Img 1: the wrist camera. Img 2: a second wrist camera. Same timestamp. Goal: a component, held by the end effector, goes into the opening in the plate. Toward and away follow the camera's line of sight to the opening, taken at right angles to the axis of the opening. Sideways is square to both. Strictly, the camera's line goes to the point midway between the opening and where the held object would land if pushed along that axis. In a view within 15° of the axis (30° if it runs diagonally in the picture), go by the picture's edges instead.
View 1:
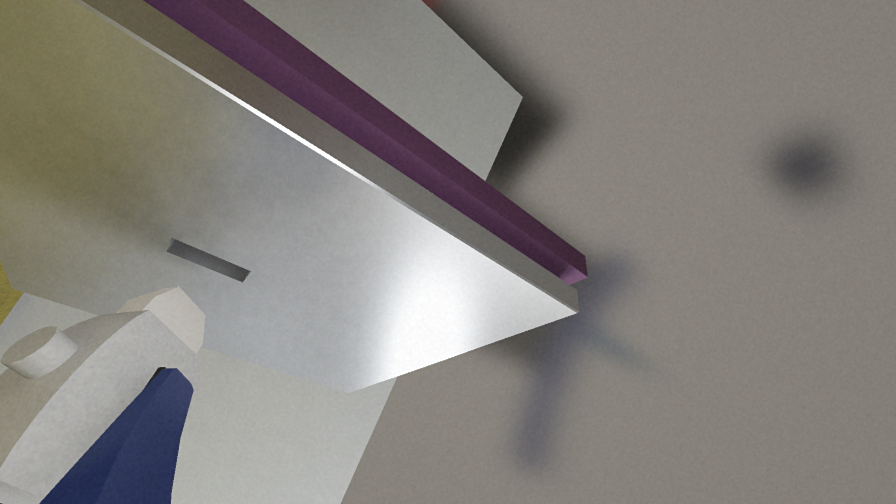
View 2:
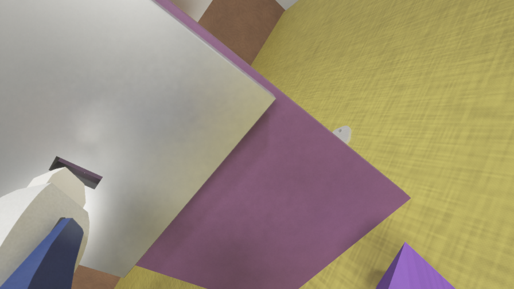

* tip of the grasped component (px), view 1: x=185, y=302
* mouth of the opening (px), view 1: x=209, y=261
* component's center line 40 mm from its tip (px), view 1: x=24, y=493
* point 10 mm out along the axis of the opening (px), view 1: x=187, y=297
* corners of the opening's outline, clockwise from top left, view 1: x=171, y=237, x=251, y=271, x=242, y=282, x=166, y=251
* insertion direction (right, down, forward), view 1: [0.11, -0.79, 0.60]
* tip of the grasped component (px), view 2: x=70, y=176
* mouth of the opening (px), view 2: x=76, y=173
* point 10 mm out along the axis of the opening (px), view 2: x=62, y=189
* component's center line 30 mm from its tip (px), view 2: x=17, y=262
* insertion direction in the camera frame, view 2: [-0.14, -0.47, 0.87]
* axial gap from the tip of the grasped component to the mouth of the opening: 9 mm
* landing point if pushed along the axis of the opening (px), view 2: x=82, y=163
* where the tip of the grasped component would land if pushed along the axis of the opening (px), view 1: x=205, y=270
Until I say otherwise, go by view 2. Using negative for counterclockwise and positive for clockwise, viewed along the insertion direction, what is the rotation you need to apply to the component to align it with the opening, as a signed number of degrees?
-38°
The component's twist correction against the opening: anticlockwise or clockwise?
The twist correction is anticlockwise.
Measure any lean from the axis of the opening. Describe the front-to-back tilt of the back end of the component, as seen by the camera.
Leaning away from the camera
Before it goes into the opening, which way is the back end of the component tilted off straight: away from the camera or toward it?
The back end is tilted 11° away from the camera.
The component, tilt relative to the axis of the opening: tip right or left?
left
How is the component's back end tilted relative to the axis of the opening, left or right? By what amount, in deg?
right, 8 deg
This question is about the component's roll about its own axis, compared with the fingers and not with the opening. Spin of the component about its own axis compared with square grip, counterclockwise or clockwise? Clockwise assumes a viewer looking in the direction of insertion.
counterclockwise
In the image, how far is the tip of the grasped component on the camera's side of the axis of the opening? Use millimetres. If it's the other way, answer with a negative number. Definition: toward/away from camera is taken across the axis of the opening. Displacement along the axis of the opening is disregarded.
6
